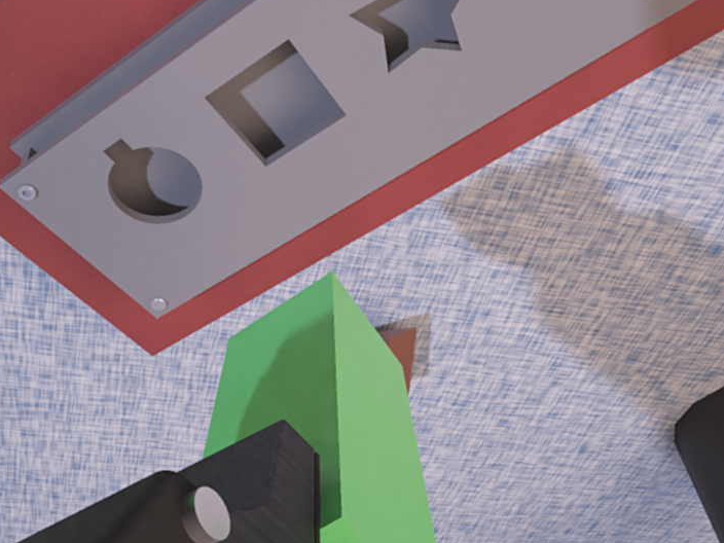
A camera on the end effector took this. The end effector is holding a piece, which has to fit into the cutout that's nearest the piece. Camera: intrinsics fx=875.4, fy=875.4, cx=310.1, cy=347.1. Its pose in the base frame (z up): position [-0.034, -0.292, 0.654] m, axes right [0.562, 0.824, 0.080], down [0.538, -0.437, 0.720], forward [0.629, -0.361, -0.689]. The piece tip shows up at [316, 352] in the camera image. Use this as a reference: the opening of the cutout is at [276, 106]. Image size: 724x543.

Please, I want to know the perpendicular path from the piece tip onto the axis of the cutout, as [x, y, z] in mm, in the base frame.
[0.2, -3.4, 0.0]
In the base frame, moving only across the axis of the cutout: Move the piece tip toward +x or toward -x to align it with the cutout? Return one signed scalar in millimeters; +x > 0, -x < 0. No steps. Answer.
0
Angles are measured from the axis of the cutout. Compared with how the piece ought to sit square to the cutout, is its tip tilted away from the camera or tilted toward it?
Away from the camera
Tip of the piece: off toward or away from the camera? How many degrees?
Away, 21°
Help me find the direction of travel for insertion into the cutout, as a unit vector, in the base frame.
[0.00, 0.00, -1.00]
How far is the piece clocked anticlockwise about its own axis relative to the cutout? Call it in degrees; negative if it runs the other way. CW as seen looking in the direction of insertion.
0
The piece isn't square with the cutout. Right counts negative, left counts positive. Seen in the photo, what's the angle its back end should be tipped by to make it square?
-3°
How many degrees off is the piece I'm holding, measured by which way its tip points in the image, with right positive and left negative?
3°
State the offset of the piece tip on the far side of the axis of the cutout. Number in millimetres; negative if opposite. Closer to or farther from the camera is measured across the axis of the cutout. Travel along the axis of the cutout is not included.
-2
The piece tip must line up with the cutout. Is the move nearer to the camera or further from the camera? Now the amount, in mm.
further, 2 mm
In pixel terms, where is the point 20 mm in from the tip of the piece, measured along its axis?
[315, 403]
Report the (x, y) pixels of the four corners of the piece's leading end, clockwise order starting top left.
[228, 338], [332, 270], [402, 366], [301, 427]
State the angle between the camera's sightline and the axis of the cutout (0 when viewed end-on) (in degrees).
31 degrees
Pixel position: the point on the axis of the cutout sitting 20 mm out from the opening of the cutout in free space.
[280, 149]
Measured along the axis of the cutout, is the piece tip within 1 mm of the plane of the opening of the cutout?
no
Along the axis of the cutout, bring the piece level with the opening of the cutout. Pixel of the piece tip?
[286, 99]
